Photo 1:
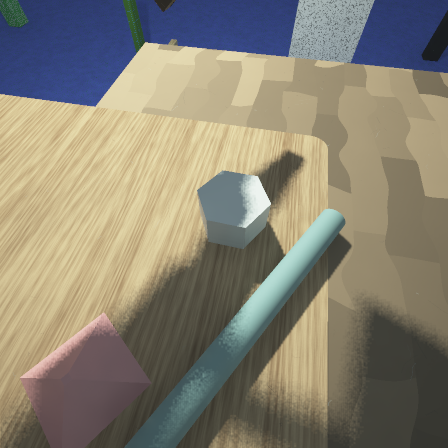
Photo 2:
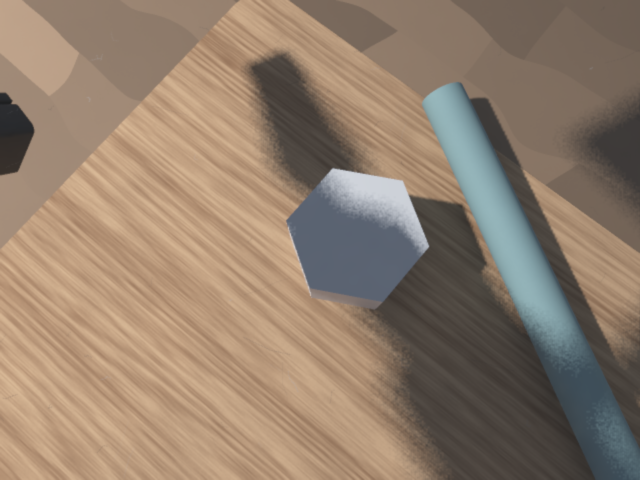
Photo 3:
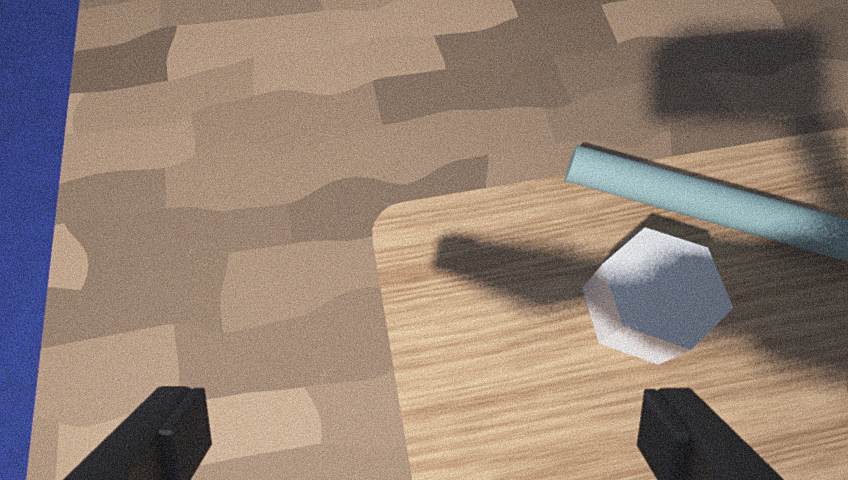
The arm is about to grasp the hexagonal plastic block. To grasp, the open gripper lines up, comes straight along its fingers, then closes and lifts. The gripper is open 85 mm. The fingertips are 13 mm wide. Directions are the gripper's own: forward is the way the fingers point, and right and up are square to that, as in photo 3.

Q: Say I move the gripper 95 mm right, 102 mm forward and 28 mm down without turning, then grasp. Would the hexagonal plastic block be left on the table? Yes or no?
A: No

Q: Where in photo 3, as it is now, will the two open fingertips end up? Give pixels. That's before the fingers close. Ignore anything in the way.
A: (555, 322) and (765, 323)

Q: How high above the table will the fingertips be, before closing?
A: 18 mm

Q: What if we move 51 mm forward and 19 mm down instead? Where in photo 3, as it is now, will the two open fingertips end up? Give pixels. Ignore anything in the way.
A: (284, 368) and (564, 368)
